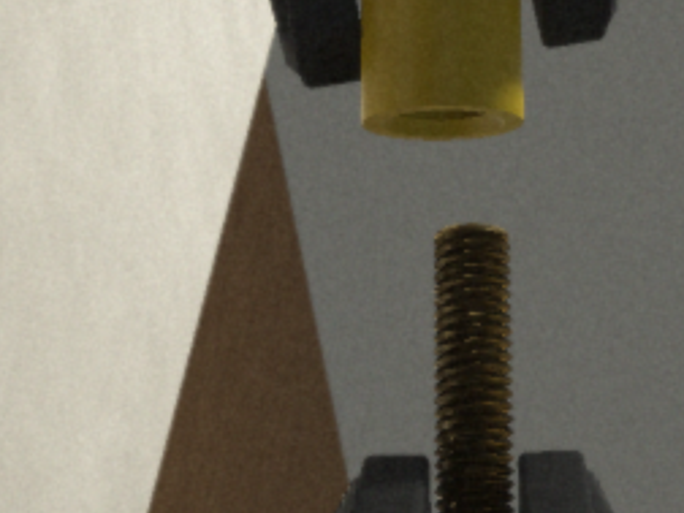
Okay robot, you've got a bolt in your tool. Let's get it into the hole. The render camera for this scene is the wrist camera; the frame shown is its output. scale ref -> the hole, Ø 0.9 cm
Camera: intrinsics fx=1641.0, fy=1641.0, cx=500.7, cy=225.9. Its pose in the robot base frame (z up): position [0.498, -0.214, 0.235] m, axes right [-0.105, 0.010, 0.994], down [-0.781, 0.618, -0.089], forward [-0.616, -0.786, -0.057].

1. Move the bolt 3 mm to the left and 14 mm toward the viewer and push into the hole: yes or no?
No. Swing the bolt's back end 11 degrees away from the viewer, pivoting on its tip. Then make that move, and slide it straight in.

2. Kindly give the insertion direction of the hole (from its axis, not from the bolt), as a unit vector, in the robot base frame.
[0.68, -0.73, 0.06]

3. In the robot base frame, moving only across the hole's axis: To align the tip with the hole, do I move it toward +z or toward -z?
-z

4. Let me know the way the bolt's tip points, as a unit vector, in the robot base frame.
[0.53, -0.84, 0.05]

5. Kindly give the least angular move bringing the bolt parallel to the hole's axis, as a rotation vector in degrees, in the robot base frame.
[-1, 0, 11]
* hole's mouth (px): (442, 124)
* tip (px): (471, 234)
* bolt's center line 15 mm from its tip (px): (473, 378)
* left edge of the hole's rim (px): (395, 124)
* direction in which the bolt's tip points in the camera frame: [-0.02, -0.94, 0.33]
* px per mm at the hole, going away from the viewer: 2.3
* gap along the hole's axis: 8 mm
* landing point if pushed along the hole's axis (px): (470, 153)
